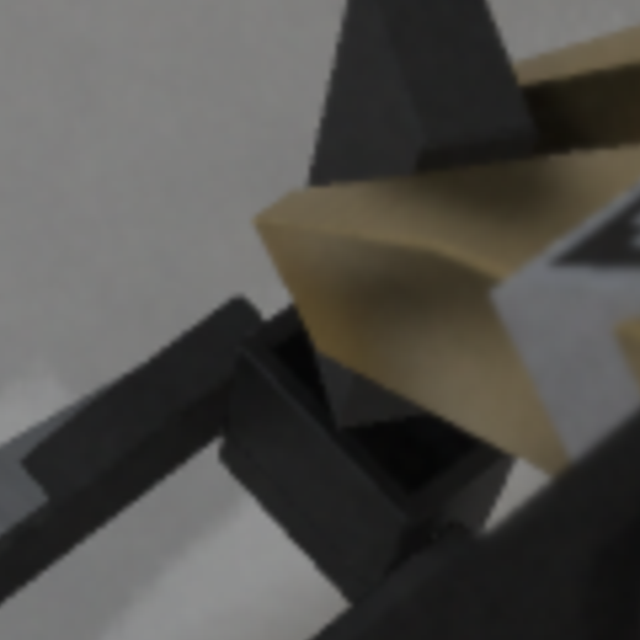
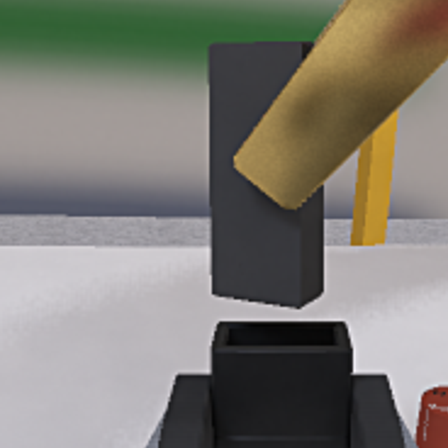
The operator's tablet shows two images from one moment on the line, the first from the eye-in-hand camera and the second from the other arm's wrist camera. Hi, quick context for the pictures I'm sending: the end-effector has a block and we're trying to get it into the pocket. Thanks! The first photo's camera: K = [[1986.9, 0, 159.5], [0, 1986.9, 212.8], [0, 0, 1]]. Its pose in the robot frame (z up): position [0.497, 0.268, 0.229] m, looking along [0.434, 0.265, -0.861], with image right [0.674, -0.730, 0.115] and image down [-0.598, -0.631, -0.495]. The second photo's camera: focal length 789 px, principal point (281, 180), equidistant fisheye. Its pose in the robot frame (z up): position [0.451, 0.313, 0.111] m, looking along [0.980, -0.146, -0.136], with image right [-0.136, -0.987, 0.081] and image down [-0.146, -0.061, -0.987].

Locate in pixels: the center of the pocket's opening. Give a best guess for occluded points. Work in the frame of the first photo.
(383, 385)

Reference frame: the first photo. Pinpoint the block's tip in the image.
(358, 339)

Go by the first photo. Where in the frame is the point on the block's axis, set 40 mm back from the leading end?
(438, 65)

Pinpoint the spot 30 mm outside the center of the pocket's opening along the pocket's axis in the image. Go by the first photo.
(441, 206)

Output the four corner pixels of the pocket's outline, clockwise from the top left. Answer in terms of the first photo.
(272, 345), (356, 285), (496, 425), (412, 491)

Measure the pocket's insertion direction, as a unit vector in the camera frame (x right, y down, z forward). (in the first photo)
[-0.06, 0.55, 0.83]

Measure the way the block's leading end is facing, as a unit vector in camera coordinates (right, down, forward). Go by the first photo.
[-0.06, 0.55, 0.83]

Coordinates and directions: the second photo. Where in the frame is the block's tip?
(267, 296)

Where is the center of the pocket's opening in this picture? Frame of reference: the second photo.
(281, 334)

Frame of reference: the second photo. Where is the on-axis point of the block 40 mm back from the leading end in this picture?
(266, 58)

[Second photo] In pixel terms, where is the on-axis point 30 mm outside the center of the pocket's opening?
(281, 164)

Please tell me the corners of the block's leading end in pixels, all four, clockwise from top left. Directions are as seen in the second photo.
(215, 296), (238, 285), (319, 296), (299, 309)

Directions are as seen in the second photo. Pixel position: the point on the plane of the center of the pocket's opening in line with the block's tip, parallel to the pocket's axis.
(267, 339)

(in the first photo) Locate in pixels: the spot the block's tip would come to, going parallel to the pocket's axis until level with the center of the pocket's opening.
(346, 381)

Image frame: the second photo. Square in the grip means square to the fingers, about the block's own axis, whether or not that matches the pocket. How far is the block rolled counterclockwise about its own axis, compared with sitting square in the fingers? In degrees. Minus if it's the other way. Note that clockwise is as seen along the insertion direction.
-27.4

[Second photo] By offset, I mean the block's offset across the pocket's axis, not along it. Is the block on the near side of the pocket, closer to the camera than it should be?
Yes

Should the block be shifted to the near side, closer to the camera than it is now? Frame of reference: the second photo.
No

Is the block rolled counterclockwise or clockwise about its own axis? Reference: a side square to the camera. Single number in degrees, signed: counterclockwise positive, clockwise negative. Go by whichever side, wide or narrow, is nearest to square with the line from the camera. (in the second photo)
-28.5

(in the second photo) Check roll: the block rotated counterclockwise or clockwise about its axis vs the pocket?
Clockwise

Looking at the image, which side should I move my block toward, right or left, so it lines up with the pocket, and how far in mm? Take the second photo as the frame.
Right, 2.5 mm
